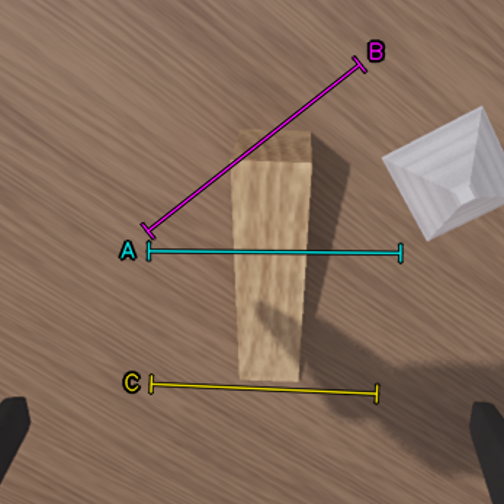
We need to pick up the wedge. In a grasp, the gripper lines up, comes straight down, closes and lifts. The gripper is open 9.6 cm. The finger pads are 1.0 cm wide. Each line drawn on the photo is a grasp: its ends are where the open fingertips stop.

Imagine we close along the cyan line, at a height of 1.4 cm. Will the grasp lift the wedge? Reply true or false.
true
